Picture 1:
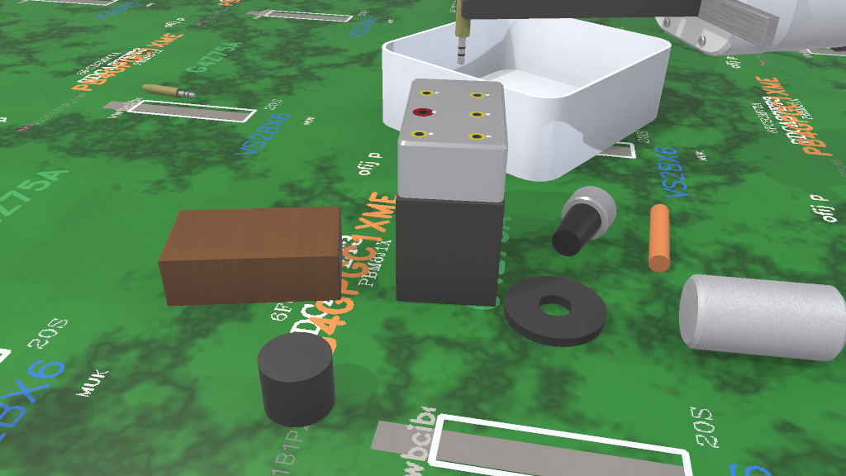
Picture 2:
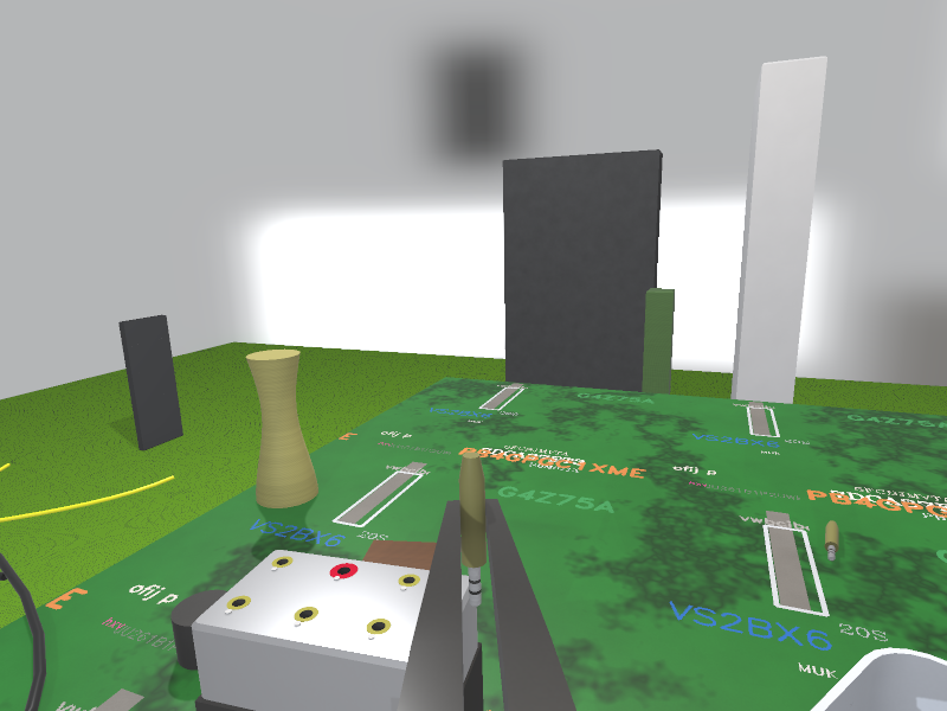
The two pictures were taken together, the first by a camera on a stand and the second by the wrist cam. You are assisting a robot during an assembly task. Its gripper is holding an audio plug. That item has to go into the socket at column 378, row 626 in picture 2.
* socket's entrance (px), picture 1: [477, 95]
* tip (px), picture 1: [460, 63]
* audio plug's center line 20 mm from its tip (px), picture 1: [463, 22]
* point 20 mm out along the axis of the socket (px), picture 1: [479, 53]
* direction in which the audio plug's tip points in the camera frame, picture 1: [-0.03, 0.85, 0.53]
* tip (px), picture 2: [475, 604]
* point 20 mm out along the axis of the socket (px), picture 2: [374, 564]
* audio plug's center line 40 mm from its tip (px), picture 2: [471, 475]
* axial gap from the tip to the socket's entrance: 6.0 mm
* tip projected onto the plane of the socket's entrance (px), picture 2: [475, 622]
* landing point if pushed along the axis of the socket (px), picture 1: [460, 75]

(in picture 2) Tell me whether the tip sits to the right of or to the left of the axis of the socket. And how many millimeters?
right, 28.3 mm

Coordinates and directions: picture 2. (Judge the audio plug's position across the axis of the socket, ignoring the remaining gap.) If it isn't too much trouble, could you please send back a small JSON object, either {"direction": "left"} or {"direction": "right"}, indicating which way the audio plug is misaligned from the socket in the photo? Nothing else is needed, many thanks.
{"direction": "right"}

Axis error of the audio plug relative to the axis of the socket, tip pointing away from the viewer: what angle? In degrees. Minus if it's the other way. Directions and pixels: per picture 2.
0

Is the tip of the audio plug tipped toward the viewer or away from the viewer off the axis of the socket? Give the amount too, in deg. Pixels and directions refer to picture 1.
0°

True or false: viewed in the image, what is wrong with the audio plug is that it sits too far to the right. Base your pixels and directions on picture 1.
False

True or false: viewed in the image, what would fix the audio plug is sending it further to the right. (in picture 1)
True
